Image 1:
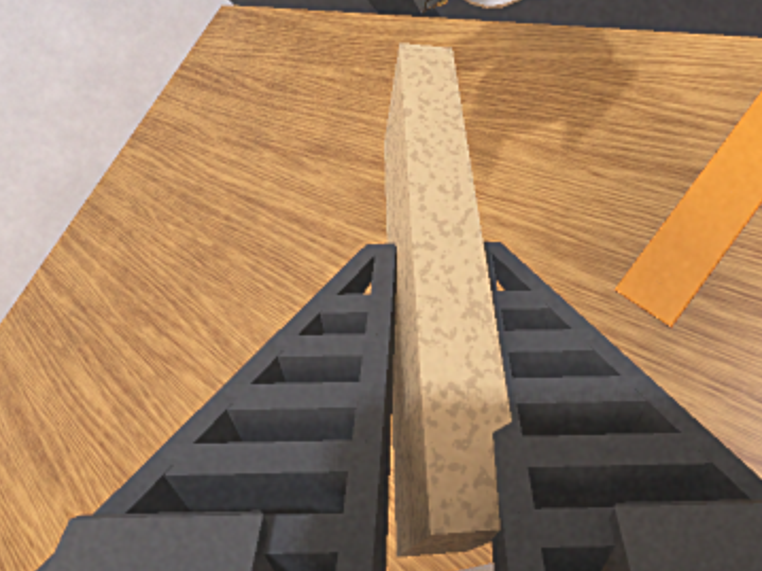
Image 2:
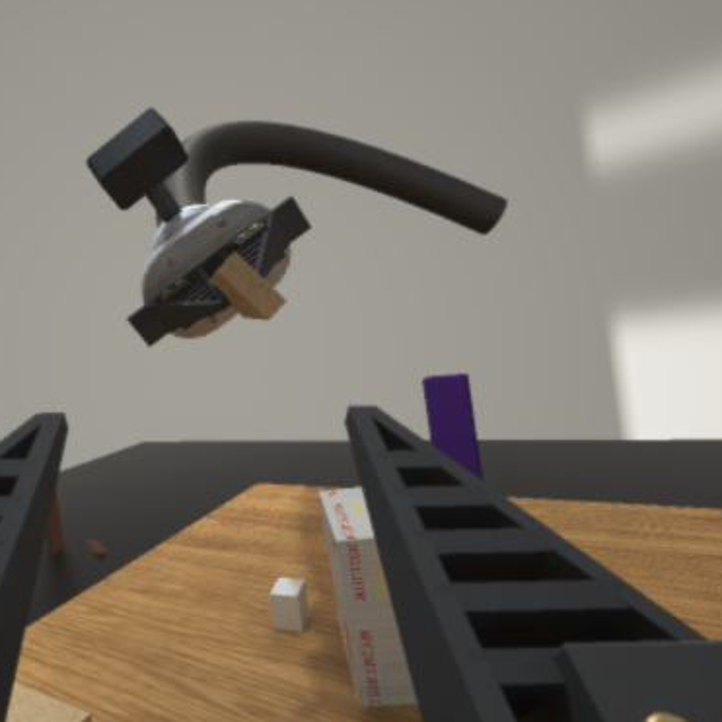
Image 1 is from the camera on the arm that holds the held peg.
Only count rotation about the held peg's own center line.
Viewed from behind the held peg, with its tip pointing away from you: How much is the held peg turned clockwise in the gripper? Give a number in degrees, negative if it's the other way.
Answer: +11

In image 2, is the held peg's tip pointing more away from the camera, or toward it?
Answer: Toward

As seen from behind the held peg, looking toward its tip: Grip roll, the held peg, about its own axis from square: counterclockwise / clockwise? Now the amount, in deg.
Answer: 11° clockwise
